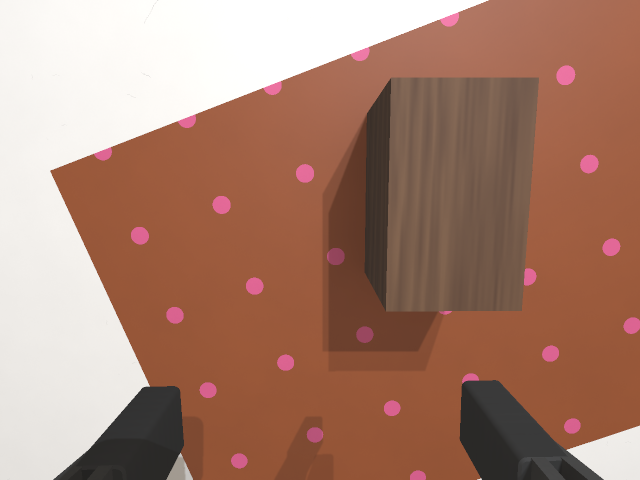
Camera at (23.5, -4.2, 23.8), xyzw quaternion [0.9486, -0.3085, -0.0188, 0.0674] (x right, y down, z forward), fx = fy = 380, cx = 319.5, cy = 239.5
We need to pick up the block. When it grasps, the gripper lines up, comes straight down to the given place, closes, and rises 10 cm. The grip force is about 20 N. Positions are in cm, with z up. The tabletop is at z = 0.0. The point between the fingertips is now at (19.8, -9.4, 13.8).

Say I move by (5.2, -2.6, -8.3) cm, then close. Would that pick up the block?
Yes

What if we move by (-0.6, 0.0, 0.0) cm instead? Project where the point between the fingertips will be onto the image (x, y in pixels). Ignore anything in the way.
(305, 425)

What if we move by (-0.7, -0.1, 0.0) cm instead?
(304, 427)
